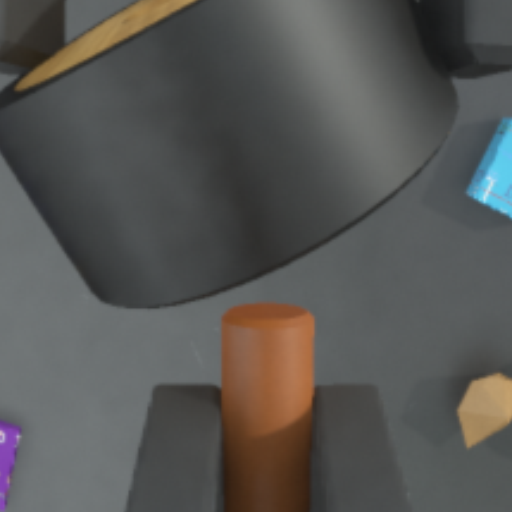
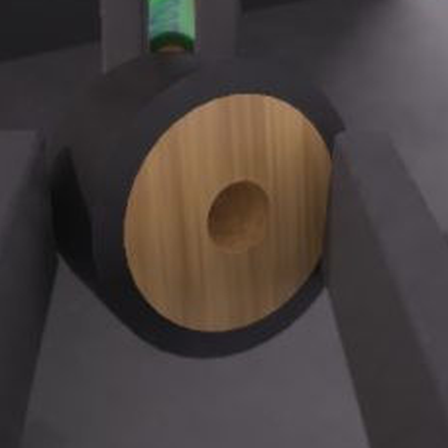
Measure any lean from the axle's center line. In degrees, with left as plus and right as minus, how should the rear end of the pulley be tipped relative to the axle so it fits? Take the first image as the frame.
-28°
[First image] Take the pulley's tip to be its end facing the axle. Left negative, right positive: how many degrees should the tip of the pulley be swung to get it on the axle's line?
-28°
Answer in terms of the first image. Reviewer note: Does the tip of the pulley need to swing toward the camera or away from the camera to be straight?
The tip needs to swing 18° toward the camera.
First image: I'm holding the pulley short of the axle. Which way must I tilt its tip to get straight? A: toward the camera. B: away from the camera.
A
